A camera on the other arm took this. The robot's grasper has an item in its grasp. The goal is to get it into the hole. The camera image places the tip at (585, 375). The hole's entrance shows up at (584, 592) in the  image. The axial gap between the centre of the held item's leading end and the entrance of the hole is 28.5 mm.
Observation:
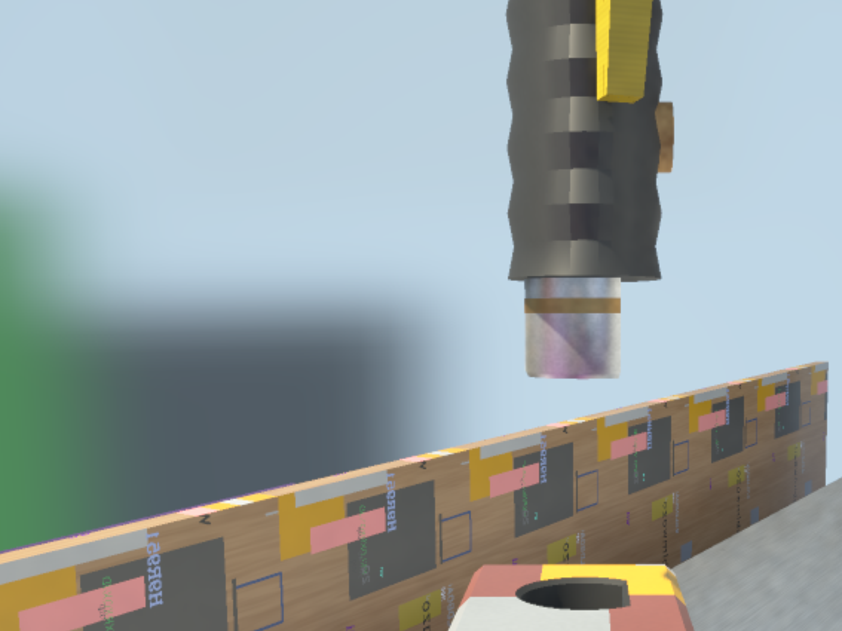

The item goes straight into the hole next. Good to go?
Yes. It's lined up and straight, so push it straight in.
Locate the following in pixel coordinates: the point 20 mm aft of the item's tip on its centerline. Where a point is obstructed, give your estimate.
(584, 219)
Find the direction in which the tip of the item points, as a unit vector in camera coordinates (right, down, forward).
[0.00, 1.00, 0.08]
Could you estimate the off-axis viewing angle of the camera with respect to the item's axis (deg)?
87.0
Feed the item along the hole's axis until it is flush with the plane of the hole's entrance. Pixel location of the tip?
(585, 592)
